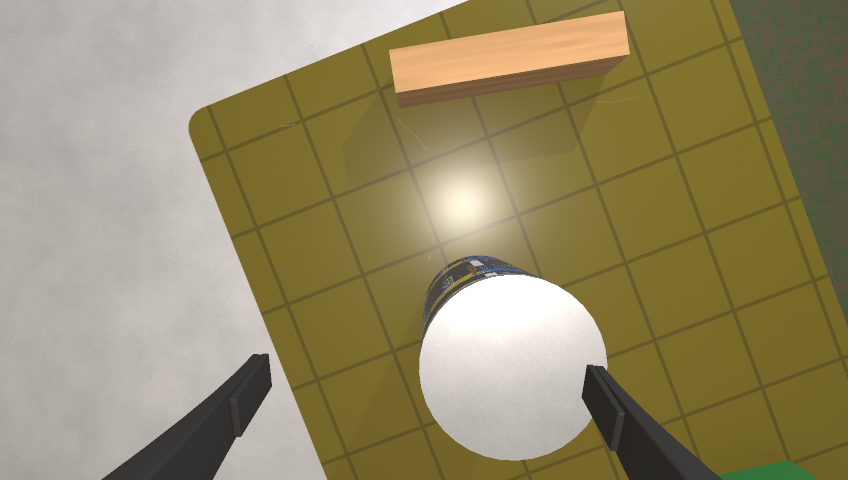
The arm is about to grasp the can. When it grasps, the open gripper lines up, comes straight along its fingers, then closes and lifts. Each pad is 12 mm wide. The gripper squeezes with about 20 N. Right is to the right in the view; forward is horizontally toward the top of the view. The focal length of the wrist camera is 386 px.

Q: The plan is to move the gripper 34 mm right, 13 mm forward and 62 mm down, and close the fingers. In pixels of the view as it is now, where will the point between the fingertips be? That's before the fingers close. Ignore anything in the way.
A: (500, 295)

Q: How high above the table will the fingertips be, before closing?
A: 83 mm

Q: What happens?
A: It's held firmly, and lifts cleanly.
